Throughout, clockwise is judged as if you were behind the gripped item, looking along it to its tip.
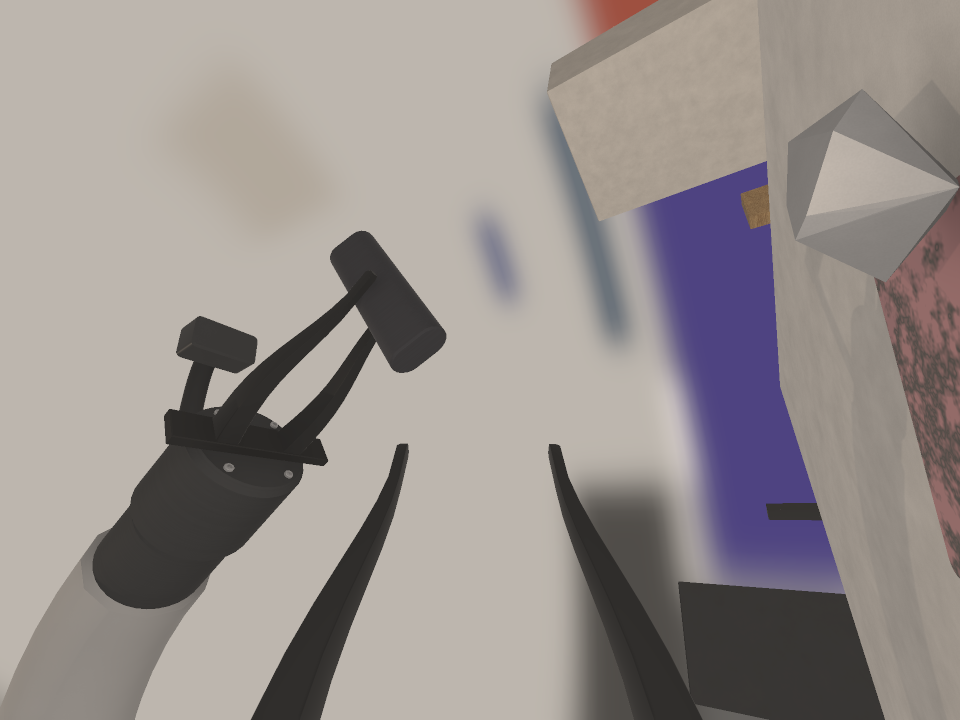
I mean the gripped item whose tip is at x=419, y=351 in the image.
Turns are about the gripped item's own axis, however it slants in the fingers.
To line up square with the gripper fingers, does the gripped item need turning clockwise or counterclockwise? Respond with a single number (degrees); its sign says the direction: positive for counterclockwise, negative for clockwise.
-13
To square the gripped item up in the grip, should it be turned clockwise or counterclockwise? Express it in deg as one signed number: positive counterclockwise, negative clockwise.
-13
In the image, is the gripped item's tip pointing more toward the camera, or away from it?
Toward
